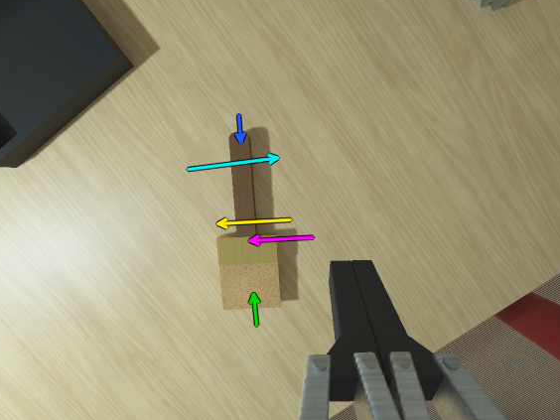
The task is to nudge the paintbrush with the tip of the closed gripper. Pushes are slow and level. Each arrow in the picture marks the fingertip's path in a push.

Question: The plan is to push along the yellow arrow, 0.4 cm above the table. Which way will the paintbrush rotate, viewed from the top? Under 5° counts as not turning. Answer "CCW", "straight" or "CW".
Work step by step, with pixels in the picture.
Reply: The push goes from (290, 219) to (218, 223).
In the picture, it goes mostly left.
The center of mass is at (247, 241).
The push's line passes above the center of mass.
Pushing left, above the center of mass, turns it counterclockwise.
Answer: CCW
